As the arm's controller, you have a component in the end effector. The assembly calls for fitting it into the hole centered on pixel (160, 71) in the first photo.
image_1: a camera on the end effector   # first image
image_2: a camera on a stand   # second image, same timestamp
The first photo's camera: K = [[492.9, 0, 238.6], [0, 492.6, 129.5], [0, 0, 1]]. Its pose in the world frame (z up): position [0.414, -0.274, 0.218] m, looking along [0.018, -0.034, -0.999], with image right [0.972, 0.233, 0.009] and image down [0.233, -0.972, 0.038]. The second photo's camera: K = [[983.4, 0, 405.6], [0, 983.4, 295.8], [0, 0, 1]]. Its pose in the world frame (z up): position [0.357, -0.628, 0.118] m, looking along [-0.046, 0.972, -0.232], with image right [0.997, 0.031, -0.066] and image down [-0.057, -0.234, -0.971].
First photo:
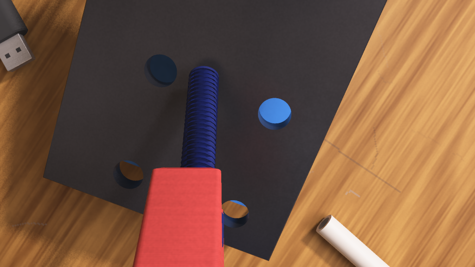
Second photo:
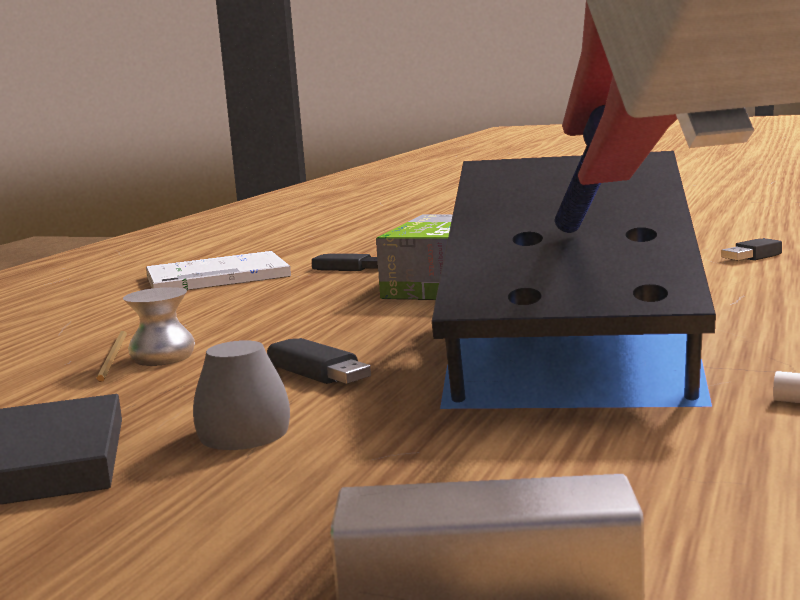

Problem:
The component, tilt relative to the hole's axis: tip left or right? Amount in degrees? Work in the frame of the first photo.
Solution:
4° left
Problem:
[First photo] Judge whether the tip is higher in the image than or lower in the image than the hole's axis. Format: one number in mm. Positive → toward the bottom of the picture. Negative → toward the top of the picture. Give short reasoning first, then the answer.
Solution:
Tip at (204, 75), hole at (160, 71)
Gap along the axis ≈ 3.8 mm
Pushed straight in, it lands at (205, 73)
Its miss has a component of 1.6 px toward the bottom of the picture
Scale that way ≈ 2.93 px/mm
Offset = 1.6 / 2.93 = 0.5 mm
Final answer: 0.5
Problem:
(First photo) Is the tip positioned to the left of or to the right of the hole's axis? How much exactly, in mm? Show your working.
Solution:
Tip at (204, 75), hole at (160, 71)
Gap along the axis ≈ 3.8 mm
Pushed straight in, it lands at (205, 73)
Its miss has a component of 45.2 px right
Scale that way ≈ 2.93 px/mm
Offset = 45.2 / 2.93 = 15.4 mm
Final answer: 15.4 mm right
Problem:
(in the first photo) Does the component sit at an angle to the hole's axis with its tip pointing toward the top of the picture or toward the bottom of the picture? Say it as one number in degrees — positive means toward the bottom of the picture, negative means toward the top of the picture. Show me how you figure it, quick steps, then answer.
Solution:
Tip at (204, 75)
30 mm back along its center line: (199, 150)
If it were straight, that would be at (185, 99)
The difference has a component of 56.0 px toward the bottom of the picture
At about 3.4 px/mm, that's 56.0 / 3.4 = 16.5 mm
Its back end leans asin(16.5 / 30) = 33° that way, so its tip points toward the top of the picture
Final answer: -33
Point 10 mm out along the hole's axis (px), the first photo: (152, 77)
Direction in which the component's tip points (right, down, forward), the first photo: [0.00, -0.79, 0.62]
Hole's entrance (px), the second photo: (527, 238)
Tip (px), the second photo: (567, 222)
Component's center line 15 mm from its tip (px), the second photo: (577, 200)
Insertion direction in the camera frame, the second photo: [0.11, 0.85, 0.51]
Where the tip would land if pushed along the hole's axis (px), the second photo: (567, 231)
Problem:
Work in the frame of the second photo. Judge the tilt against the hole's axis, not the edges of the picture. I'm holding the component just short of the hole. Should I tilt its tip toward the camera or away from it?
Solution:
Toward the camera.
